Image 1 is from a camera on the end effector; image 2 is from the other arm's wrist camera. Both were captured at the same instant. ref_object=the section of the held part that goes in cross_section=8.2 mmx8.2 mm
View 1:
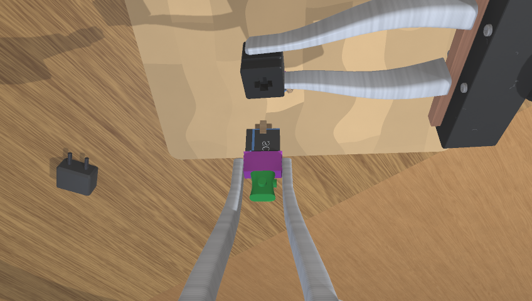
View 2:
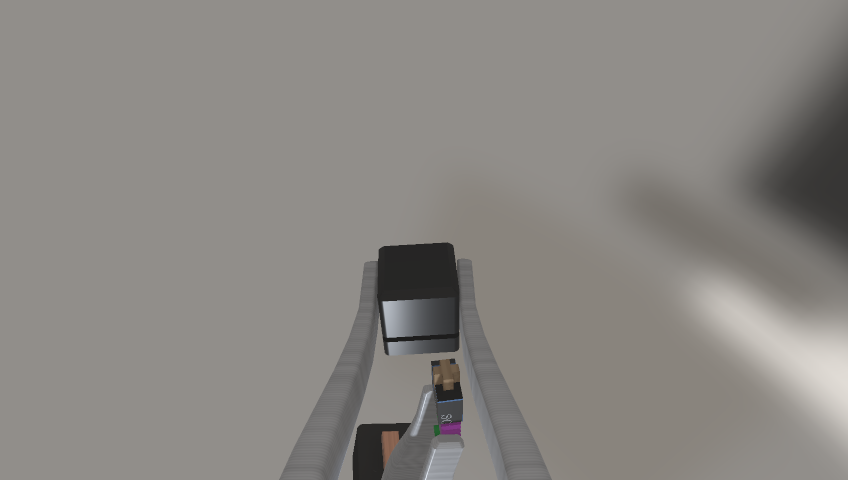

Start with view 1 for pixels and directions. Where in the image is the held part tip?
x=263, y=125
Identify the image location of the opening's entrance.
x=263, y=84
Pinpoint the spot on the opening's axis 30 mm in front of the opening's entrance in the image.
x=261, y=129
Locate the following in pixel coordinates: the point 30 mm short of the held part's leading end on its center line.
x=262, y=177
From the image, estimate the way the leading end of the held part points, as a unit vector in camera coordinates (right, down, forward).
[0.01, -0.81, 0.58]
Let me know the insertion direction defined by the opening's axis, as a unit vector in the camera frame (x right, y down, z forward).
[0.03, -0.81, 0.58]
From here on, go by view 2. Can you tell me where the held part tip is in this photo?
x=446, y=369
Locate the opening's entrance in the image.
x=420, y=325
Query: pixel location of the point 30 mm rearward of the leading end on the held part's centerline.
x=447, y=422
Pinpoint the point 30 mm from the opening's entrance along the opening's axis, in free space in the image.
x=424, y=386
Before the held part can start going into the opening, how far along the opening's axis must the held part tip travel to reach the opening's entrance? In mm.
21.5 mm
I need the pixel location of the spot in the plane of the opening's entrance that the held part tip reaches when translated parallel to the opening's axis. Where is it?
x=445, y=324
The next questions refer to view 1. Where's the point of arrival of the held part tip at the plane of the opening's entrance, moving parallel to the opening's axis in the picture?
x=264, y=94
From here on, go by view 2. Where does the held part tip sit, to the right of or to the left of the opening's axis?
Right
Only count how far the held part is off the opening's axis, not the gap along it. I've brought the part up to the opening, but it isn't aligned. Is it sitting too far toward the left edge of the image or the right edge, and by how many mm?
The right edge, 7.3 mm
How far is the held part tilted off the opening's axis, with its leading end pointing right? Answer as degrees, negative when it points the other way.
0
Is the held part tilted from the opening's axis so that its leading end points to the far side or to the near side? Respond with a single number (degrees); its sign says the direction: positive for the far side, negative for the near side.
1
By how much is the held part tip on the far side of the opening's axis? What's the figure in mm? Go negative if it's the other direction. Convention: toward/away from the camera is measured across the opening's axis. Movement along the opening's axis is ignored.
0.2
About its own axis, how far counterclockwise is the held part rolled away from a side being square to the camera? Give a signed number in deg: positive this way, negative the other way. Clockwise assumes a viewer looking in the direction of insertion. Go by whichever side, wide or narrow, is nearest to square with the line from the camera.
-8
